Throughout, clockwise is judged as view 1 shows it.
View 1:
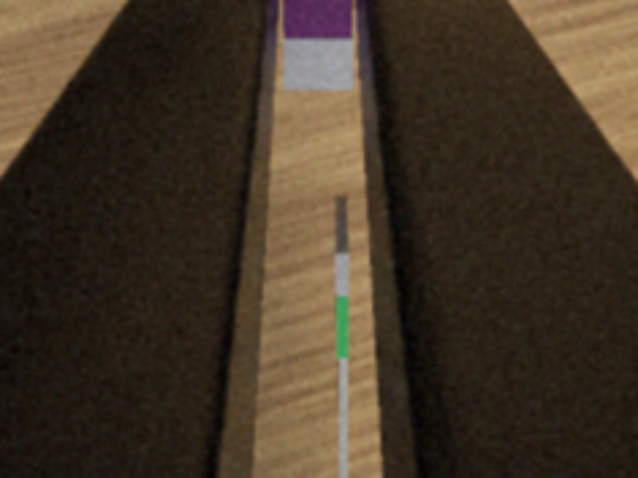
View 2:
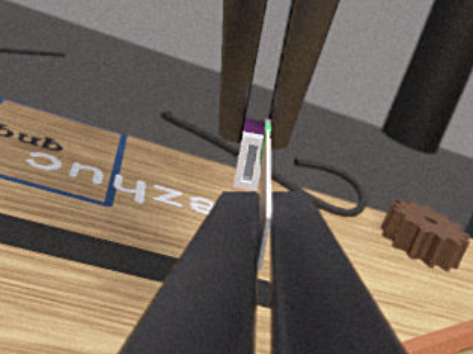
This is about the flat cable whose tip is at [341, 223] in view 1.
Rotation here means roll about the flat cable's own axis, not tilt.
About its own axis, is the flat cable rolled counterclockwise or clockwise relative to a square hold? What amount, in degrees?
9.4 degrees counterclockwise

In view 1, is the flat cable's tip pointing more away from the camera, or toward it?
Toward
